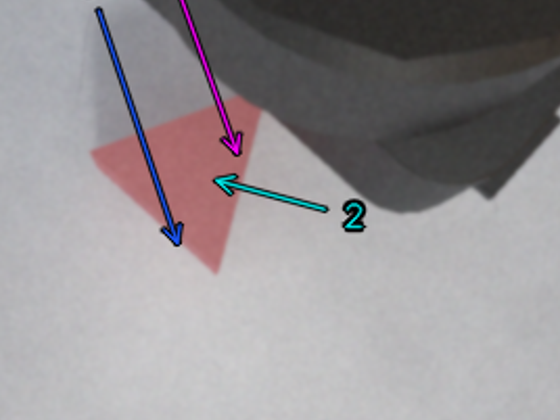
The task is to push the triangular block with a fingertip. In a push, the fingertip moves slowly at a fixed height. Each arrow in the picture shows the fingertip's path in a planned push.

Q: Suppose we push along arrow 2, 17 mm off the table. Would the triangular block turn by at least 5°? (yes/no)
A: no
